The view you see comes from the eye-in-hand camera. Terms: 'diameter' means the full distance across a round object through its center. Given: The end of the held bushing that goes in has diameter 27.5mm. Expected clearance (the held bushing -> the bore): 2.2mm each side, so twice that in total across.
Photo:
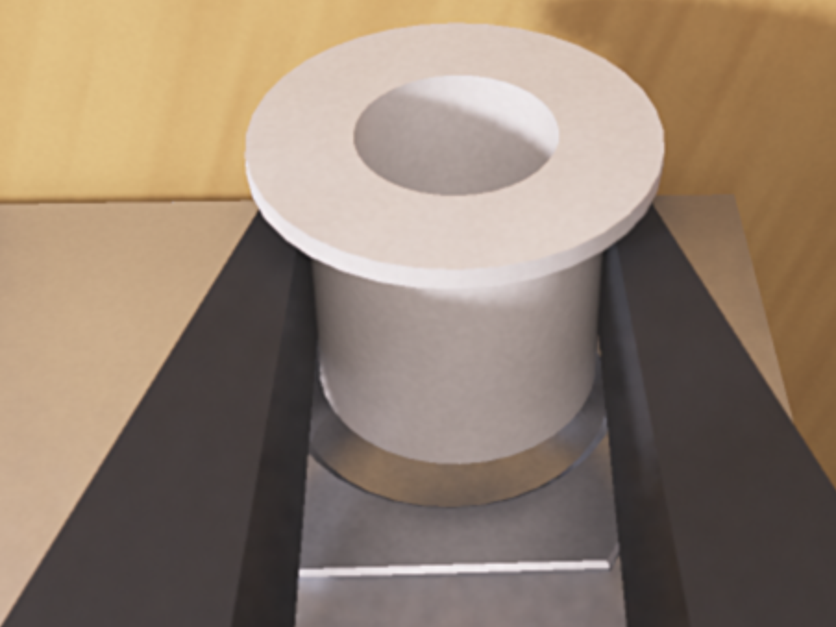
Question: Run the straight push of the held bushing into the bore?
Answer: Yes. It's lined up and straight, so push it straight in.
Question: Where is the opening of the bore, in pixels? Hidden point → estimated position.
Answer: (453, 376)
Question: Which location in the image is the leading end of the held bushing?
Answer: (458, 358)
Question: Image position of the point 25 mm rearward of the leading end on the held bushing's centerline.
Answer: (456, 158)
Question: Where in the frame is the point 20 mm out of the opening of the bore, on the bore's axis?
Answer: (451, 224)
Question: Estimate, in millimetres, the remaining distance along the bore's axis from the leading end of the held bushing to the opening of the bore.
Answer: 4 mm
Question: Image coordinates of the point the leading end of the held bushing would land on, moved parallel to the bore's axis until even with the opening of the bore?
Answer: (459, 386)
